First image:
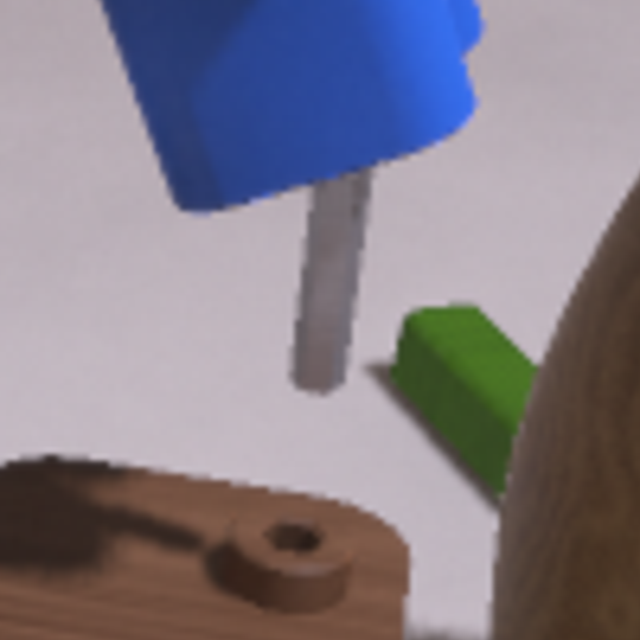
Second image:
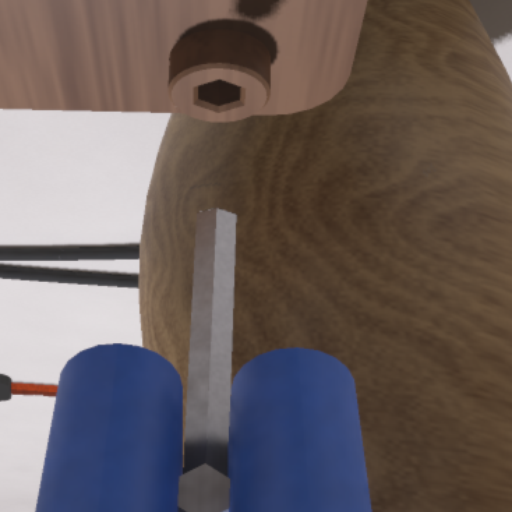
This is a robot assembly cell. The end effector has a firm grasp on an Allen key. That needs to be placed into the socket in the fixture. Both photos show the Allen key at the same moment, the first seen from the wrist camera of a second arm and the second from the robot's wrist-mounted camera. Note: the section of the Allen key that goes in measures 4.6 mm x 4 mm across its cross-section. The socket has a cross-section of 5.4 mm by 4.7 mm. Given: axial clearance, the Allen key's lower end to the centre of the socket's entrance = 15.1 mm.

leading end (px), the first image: (316, 383)
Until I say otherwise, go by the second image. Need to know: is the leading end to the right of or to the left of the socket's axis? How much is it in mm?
0.0 mm
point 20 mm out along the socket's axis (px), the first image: (333, 333)
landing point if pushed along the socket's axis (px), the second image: (219, 93)
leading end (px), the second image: (216, 217)
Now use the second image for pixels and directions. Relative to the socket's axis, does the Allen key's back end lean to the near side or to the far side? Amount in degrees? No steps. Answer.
4 degrees to the near side
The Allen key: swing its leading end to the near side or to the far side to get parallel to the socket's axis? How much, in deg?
4 degrees to the near side
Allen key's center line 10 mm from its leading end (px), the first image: (330, 277)
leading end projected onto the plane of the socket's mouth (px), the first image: (286, 533)
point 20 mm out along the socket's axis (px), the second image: (215, 263)
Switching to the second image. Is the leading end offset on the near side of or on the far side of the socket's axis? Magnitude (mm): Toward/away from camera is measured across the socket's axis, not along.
0.6 mm to the near side
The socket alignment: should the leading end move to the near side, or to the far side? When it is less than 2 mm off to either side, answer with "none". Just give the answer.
none
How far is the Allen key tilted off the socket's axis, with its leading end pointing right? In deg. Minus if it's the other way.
1
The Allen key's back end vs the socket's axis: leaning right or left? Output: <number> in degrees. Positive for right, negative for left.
-1
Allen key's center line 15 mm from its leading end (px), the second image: (210, 352)
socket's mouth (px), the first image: (292, 534)
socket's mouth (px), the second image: (219, 96)
